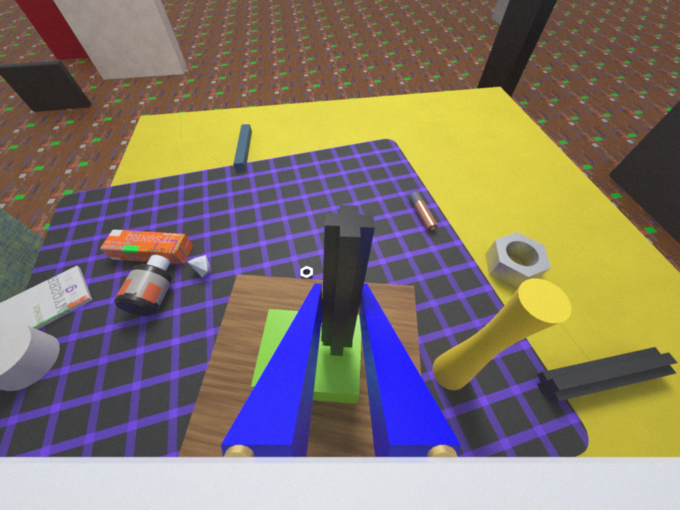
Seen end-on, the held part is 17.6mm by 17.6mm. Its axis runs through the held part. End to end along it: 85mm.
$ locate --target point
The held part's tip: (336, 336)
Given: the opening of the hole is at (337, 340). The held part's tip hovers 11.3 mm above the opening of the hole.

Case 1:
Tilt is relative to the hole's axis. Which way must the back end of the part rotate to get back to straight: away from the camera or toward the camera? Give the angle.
Toward the camera, 8.9°
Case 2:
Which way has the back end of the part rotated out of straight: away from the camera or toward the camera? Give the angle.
Away from the camera, 8.9°
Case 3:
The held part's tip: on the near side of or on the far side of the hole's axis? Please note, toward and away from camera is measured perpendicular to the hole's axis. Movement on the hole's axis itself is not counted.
near side
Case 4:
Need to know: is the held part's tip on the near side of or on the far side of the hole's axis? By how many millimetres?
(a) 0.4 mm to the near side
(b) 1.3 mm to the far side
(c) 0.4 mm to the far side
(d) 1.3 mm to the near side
d
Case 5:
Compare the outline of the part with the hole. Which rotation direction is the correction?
Clockwise
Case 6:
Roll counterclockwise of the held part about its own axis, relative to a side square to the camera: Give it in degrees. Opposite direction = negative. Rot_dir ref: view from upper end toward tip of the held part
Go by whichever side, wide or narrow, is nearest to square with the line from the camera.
5.5
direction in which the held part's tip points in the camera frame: [-0.06, 0.69, 0.73]
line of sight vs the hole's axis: 18.5°
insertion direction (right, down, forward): [0.00, 0.56, 0.83]
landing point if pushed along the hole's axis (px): (336, 342)
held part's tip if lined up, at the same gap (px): (337, 334)
